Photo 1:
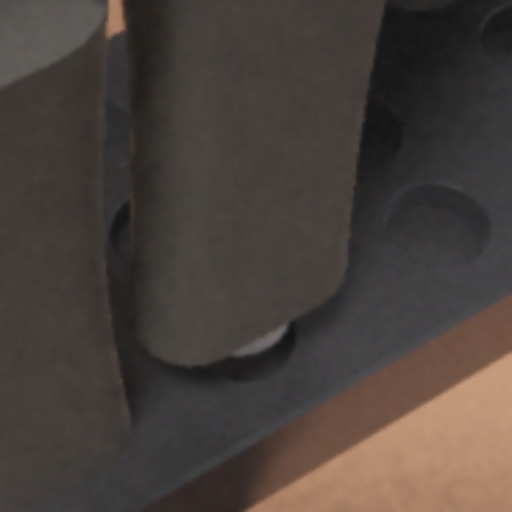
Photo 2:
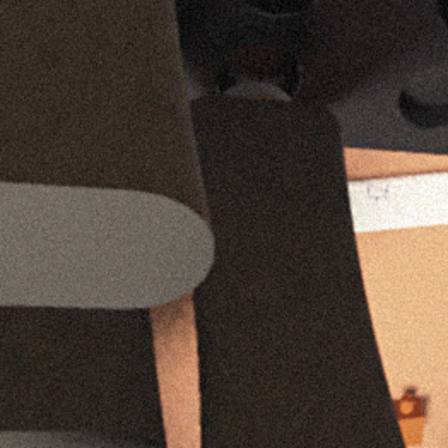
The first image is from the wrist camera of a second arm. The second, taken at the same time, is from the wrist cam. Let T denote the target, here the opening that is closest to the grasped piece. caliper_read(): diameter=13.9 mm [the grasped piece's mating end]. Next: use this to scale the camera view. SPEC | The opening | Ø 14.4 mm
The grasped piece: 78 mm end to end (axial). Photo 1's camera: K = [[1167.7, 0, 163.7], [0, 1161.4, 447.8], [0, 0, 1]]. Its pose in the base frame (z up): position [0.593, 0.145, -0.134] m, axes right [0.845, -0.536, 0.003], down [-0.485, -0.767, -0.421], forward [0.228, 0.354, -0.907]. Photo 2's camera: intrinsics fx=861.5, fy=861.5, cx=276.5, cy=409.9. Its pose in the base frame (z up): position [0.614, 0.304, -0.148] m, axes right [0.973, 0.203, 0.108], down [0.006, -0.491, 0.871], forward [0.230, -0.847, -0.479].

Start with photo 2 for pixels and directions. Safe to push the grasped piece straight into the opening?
No. Tilt the grasped piece's tail end 2° away from the viewer, pivoting on its tip. Move the grasped piece 1.9 mm to the right. Then guide it straight in.
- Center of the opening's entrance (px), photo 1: [241, 332]
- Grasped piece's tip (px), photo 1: [235, 311]
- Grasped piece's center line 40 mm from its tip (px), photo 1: [252, 82]
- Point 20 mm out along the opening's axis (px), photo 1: [251, 246]
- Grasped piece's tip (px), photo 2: [252, 114]
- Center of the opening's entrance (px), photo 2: [258, 80]
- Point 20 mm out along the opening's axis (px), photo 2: [271, 166]
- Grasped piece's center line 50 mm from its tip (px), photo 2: [289, 360]
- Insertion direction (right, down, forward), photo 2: [-0.11, -0.87, 0.48]
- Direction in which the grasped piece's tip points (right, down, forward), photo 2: [-0.12, -0.85, 0.51]
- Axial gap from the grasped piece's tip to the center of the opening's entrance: 7.8 mm
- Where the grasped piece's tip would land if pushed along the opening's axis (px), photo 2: [248, 82]
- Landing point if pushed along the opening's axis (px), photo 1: [232, 341]

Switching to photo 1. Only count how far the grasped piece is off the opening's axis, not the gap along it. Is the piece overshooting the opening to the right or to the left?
left
